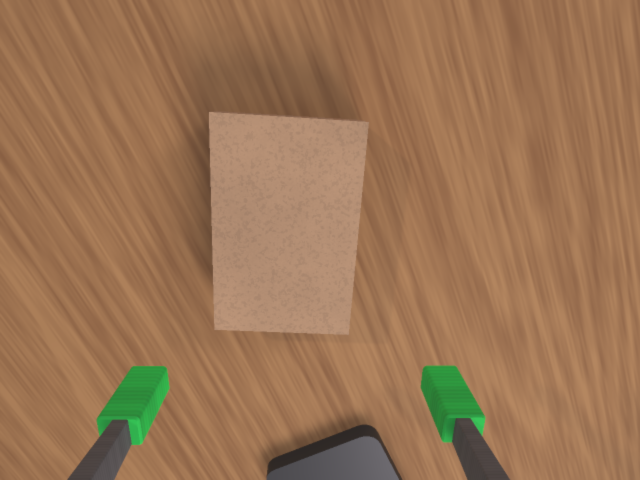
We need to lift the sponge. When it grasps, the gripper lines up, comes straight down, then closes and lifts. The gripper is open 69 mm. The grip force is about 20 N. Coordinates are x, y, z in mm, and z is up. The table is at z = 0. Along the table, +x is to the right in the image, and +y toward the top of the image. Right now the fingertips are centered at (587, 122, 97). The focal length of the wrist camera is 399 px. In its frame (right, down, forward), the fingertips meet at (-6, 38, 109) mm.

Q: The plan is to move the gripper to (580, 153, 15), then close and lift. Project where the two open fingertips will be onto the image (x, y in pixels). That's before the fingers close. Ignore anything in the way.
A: (207, 199) and (363, 201)

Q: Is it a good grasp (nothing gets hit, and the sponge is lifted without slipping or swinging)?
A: Yes.
